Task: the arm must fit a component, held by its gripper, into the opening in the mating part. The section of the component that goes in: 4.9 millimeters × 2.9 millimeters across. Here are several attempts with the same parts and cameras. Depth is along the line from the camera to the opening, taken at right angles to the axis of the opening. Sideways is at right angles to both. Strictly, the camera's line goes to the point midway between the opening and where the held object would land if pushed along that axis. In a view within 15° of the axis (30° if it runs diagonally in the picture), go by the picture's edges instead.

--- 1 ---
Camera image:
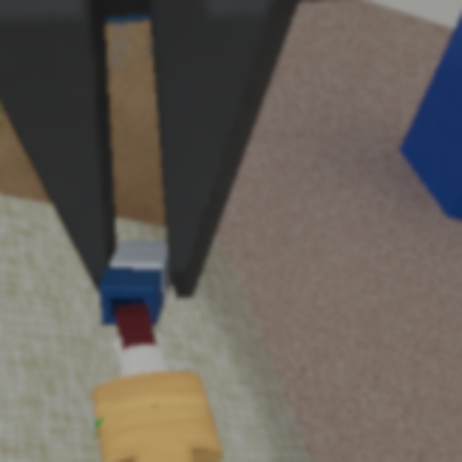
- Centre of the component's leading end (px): (131,313)
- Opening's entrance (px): (127,307)

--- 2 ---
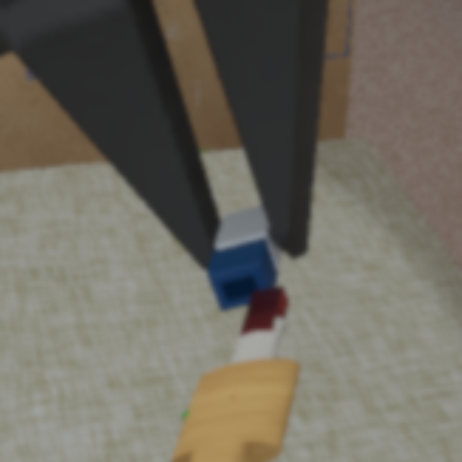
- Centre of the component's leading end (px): (271,296)
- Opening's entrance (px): (240,288)
